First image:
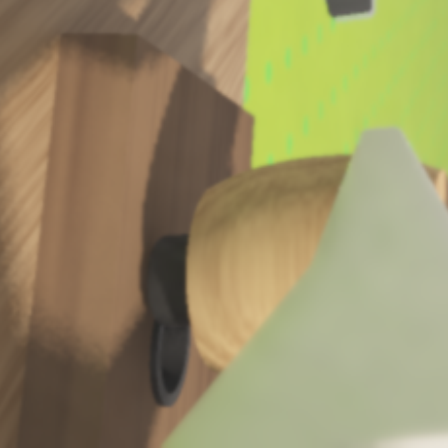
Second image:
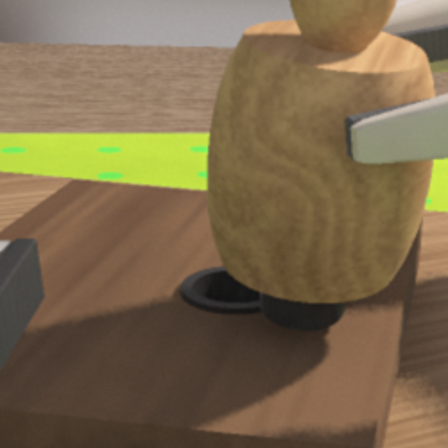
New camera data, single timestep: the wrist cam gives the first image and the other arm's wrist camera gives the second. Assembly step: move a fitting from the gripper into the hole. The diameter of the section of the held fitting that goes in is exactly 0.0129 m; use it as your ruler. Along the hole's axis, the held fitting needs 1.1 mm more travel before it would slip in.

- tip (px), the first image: x=163, y=281
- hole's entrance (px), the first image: x=174, y=346
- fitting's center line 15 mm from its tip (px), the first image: x=264, y=275
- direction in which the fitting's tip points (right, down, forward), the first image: [-0.98, 0.10, 0.16]
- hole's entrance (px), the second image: x=236, y=285
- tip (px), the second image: x=301, y=309
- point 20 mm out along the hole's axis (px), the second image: x=241, y=165
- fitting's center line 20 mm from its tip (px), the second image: x=317, y=187
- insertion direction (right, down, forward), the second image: [-0.07, 0.98, 0.20]
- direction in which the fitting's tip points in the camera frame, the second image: [-0.14, 0.95, 0.29]
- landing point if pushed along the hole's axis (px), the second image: x=301, y=316
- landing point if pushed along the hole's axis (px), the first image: x=156, y=280

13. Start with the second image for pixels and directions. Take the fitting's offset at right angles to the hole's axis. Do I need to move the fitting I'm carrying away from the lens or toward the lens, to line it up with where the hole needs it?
I need to move it away from the lens.

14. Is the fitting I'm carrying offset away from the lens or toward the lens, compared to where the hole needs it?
It's offset toward the lens.

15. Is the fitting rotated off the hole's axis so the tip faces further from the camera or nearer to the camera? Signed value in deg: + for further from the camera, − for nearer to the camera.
6

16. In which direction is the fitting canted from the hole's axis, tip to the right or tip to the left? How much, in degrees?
left, 4°

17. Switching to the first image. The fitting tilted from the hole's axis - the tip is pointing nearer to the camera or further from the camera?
further

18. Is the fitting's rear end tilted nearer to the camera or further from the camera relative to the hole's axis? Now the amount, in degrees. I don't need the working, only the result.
nearer, 5°
